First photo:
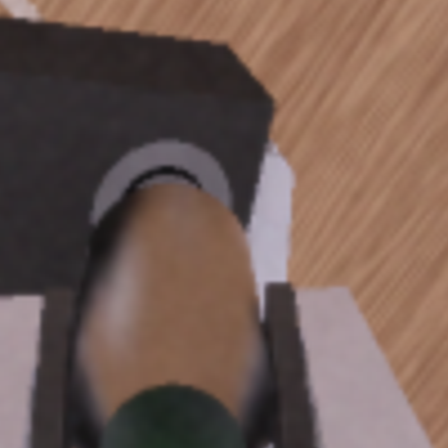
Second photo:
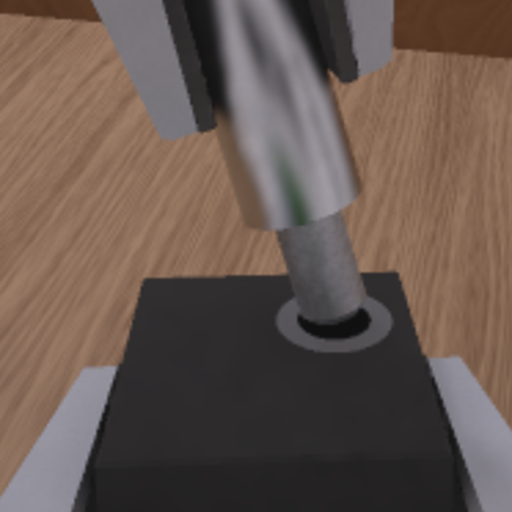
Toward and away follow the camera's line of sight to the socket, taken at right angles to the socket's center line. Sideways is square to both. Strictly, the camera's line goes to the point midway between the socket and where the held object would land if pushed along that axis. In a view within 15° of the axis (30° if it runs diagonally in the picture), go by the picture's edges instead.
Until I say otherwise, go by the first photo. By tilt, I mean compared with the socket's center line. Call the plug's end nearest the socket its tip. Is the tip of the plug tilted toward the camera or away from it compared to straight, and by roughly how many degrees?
Away from the camera, 14°
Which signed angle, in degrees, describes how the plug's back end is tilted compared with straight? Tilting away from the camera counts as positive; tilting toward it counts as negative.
-14°
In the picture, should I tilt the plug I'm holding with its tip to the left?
Yes
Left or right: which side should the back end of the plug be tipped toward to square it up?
Right
